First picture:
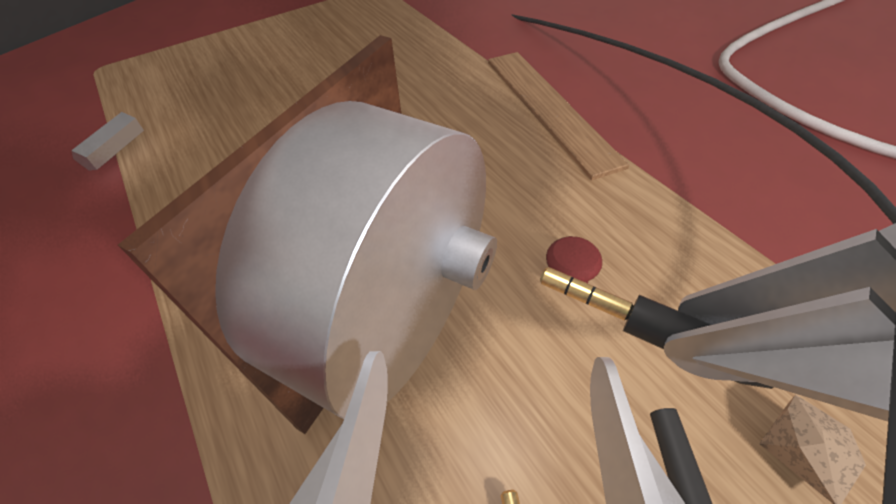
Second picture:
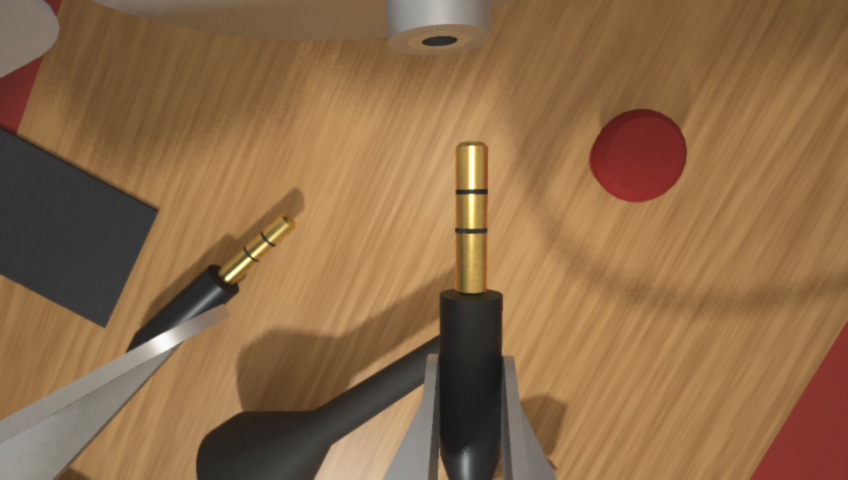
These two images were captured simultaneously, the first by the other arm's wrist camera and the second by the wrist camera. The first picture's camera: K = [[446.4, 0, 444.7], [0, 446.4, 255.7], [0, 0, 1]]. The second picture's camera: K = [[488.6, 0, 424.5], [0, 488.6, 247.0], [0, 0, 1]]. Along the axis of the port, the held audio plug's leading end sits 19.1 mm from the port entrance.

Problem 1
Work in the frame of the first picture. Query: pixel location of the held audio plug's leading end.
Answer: (542, 274)
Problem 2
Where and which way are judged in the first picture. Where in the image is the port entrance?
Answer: (485, 264)
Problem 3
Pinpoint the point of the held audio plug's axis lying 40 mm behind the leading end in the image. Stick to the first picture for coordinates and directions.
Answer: (663, 326)
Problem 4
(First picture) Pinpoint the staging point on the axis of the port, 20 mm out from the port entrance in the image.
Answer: (539, 285)
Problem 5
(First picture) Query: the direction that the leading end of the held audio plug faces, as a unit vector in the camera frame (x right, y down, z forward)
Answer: [-0.85, -0.39, 0.36]
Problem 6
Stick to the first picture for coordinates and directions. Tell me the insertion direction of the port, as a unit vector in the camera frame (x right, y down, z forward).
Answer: [-0.88, -0.36, 0.32]
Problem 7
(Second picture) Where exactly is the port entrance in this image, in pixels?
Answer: (439, 41)
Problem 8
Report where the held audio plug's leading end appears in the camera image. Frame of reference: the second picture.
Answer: (471, 142)
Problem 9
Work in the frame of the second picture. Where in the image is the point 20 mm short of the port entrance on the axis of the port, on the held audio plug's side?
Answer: (445, 148)
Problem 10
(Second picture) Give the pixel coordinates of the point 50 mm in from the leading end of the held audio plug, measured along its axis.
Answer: (470, 389)
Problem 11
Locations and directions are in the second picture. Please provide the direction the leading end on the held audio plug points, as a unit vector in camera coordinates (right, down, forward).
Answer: [-0.01, -0.99, -0.12]
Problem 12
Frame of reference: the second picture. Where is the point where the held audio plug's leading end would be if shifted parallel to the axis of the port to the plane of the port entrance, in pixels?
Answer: (467, 40)
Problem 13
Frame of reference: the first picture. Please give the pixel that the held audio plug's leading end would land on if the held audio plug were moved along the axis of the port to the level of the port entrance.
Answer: (491, 254)
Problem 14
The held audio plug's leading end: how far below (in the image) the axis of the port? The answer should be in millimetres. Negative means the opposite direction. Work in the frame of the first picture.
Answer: -4
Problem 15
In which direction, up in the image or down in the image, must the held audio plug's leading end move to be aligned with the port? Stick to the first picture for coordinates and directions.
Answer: down
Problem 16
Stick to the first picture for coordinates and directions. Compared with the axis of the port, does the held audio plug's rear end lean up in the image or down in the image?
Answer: down
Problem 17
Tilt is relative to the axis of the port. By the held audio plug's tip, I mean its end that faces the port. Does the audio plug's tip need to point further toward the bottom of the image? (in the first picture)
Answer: Yes
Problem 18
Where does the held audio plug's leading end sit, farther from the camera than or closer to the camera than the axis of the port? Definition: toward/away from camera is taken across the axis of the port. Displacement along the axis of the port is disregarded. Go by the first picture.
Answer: farther
